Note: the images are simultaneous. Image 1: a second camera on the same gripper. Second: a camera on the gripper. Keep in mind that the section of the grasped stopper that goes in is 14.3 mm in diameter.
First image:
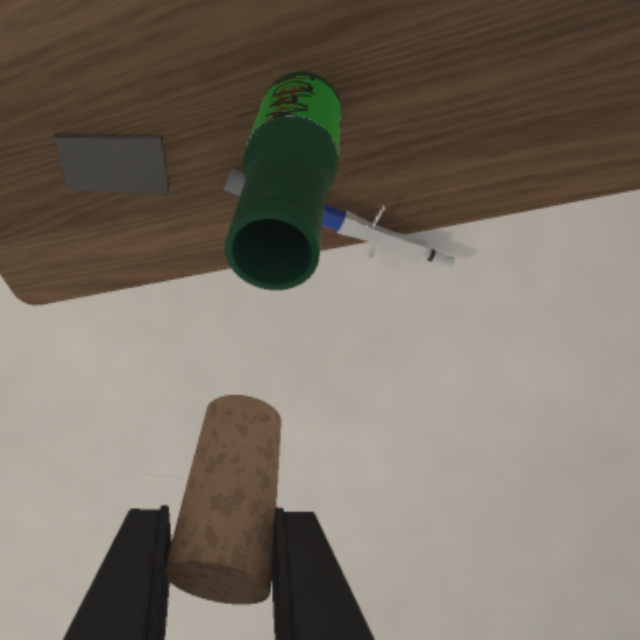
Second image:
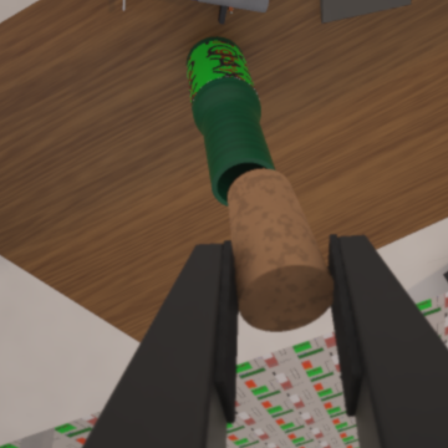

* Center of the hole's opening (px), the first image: (271, 253)
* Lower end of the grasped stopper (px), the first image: (243, 417)
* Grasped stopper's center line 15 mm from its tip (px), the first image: (229, 501)
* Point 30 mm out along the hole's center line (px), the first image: (246, 370)
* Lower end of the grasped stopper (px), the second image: (260, 196)
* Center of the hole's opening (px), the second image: (245, 184)
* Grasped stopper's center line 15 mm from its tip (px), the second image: (273, 247)
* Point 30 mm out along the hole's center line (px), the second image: (267, 274)
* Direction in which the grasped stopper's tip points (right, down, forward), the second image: [-0.18, -0.56, 0.81]
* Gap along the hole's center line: 24 mm
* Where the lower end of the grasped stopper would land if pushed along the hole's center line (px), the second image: (241, 128)
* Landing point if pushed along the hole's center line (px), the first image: (262, 323)

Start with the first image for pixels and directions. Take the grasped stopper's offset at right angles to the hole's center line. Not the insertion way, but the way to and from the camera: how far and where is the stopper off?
18 mm too far from the camera

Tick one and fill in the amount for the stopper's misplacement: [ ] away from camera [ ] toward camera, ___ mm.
Away from camera, 18 mm

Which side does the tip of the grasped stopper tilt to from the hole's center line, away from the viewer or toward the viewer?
Toward

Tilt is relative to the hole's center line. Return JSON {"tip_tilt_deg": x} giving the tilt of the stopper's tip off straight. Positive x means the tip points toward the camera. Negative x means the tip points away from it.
{"tip_tilt_deg": 6}

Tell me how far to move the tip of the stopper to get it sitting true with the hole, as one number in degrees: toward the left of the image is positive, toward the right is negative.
-2°

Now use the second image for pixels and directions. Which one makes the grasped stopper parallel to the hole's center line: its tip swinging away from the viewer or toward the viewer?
Toward

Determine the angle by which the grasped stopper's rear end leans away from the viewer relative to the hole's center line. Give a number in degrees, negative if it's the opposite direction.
-6
